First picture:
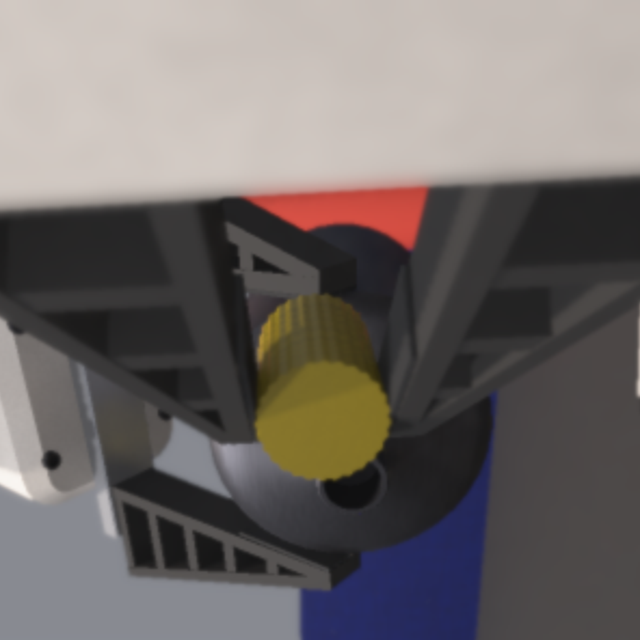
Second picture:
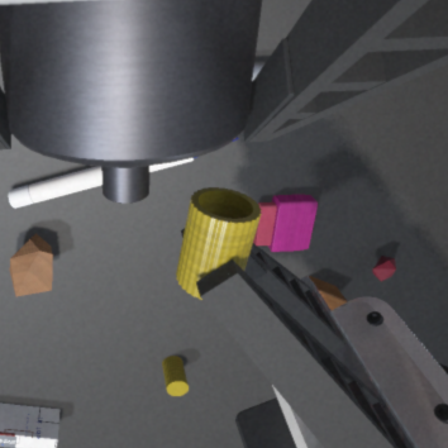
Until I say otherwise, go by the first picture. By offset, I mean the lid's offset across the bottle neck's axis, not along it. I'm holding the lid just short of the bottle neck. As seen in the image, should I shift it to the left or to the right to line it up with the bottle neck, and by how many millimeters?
To the right, 5.1 mm

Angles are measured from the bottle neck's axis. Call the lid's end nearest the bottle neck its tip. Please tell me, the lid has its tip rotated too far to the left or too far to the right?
Too far to the left.

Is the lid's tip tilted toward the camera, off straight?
Yes.

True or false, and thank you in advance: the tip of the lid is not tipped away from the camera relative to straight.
True

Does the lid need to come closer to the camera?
No.

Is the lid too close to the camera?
Yes.

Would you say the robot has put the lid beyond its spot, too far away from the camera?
No
